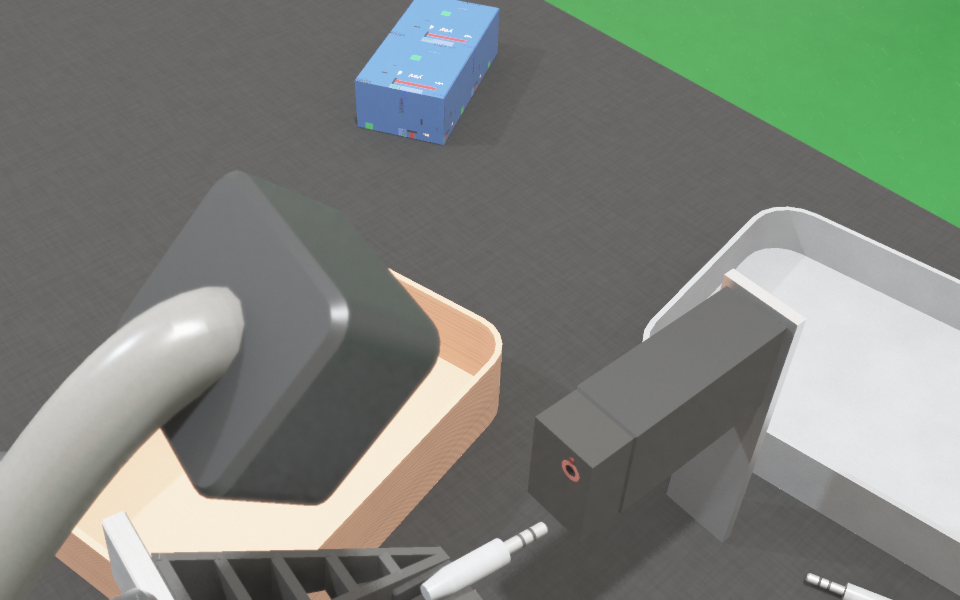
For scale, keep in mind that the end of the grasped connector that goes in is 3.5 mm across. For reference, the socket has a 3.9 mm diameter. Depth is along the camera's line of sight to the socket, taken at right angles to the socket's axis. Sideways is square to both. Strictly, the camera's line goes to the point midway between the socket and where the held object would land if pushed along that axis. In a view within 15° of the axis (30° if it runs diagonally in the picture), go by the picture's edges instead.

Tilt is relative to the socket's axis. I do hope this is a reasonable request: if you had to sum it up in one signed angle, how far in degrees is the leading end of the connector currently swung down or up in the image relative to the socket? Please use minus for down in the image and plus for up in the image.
-6.5°

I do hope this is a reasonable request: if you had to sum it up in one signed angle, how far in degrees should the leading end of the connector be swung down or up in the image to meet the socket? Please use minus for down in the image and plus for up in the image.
+6.5°

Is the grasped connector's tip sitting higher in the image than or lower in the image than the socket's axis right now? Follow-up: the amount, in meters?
0.008 m lower

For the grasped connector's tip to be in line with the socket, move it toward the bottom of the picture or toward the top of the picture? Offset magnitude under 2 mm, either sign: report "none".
up

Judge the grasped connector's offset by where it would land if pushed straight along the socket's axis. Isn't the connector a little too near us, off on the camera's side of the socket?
Yes
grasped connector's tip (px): [544, 527]
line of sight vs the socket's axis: 62.5°
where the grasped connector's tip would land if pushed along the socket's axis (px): [599, 486]
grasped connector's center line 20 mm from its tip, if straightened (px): [486, 570]
